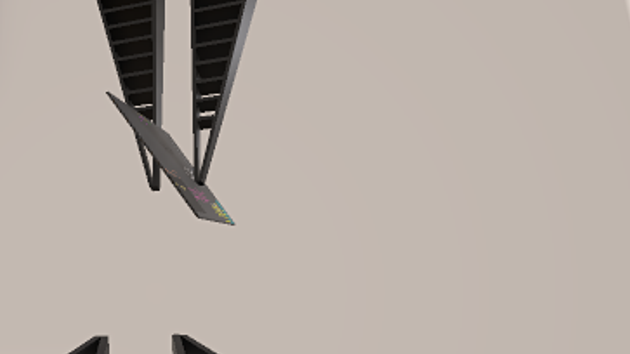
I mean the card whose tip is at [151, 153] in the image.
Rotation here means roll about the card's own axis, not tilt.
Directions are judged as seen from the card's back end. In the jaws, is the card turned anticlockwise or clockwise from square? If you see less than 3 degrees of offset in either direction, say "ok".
Clockwise
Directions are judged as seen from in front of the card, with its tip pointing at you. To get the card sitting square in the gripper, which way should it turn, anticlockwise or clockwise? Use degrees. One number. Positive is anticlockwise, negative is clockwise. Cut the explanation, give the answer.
-32
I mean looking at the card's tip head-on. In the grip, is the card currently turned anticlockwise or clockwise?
Anticlockwise
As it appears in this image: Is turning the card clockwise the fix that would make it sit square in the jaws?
Yes
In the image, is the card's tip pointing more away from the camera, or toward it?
Toward
